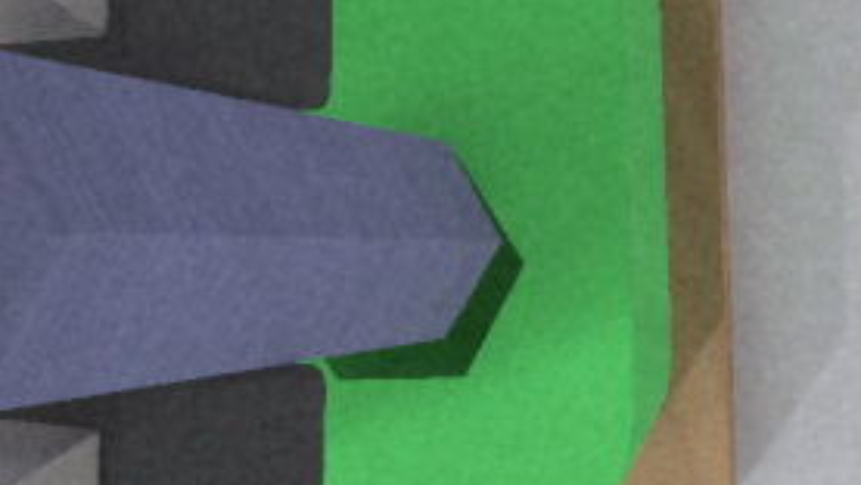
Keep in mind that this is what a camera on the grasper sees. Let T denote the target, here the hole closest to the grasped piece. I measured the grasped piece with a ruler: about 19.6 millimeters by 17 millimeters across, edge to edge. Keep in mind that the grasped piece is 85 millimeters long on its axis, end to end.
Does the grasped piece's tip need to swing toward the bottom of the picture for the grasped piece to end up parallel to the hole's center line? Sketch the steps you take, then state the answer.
Tip at [392, 238]
50 mm back along its center line: [161, 234]
If it were straight, that would be at [223, 292]
The difference has a component of 57.2 px toward the top of the picture
At about 15.97 px/mm, that's 57.2 / 15.97 = 3.6 mm
Its rear end leans asin(3.6 / 50) = 4° that way, so its tip points toward the bottom of the picture
Answer: no
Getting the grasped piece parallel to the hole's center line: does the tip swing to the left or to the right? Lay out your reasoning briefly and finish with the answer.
Tip at [392, 238]
50 mm back along its center line: [161, 234]
If it were straight, that would be at [223, 292]
The difference has a component of 63.4 px to the left
At about 15.67 px/mm, that's 63.4 / 15.67 = 4.0 mm
Its rear end leans asin(4.0 / 50) = 5° that way, so its tip points to the right
Answer: left
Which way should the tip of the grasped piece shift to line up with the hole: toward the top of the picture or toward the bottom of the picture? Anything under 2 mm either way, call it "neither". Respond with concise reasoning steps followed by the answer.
Tip at [392, 238], hole at [396, 267]
Gap along the axis ≈ 1.2 mm
Pushed straight in, it lands at [394, 237]
Its miss has a component of 29.4 px toward the top of the picture
Scale that way ≈ 11.39 px/mm
Offset = 29.4 / 11.39 = 2.6 mm
Answer: down
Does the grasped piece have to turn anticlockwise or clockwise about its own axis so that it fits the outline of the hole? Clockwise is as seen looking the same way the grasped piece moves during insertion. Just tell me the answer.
anticlockwise
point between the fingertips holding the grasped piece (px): [250, 236]
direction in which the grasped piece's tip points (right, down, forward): [0.16, 0.00, 0.99]
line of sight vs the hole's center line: 13°
